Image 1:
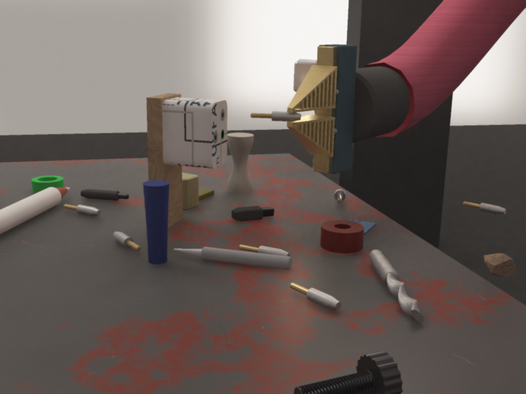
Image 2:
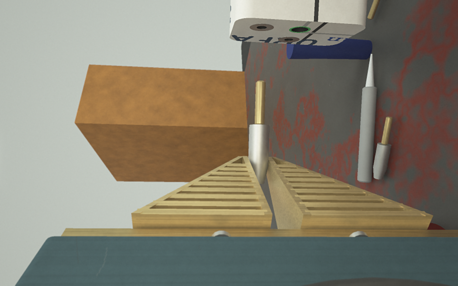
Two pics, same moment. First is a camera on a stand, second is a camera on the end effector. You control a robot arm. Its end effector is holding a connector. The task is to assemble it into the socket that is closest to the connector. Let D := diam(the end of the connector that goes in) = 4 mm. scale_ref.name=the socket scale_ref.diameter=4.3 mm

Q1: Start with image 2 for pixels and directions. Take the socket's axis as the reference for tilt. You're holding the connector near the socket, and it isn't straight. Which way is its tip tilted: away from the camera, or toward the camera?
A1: away

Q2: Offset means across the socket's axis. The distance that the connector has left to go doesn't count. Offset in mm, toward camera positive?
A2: 5.1 mm

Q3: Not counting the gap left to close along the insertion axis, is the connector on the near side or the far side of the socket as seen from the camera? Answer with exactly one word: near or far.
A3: near
